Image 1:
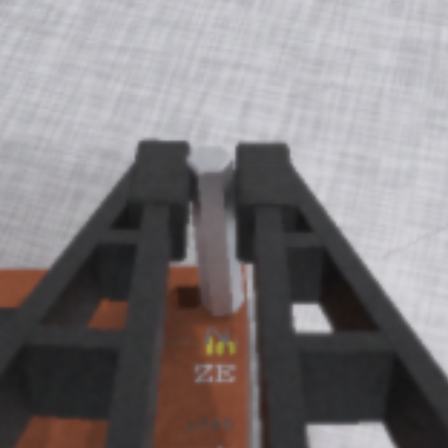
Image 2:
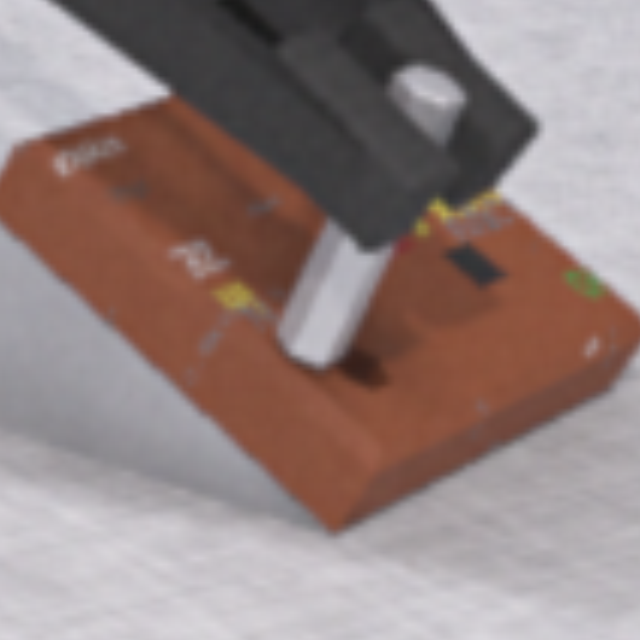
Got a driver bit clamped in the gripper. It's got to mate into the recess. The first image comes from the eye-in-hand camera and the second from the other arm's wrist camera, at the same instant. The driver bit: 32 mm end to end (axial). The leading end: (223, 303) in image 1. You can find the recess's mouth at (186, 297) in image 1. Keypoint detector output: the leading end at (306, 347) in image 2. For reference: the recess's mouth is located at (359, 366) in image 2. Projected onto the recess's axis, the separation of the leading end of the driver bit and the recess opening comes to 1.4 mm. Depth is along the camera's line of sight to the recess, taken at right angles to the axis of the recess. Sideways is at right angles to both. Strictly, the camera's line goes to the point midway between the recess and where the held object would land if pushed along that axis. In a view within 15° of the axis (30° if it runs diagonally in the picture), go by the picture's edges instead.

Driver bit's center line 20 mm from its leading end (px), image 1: (214, 216)
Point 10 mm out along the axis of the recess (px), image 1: (181, 251)
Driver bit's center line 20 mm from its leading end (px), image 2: (384, 184)
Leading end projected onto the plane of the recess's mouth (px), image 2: (300, 357)
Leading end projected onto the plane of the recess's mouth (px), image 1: (223, 309)
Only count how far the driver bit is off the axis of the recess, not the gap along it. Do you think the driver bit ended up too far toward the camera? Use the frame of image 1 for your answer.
Yes
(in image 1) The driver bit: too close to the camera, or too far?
Too close
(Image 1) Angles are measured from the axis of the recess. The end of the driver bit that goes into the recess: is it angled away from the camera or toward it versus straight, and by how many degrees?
Away from the camera, 7.3°
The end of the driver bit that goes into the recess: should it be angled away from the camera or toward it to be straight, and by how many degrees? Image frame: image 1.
Toward the camera, 7.3°
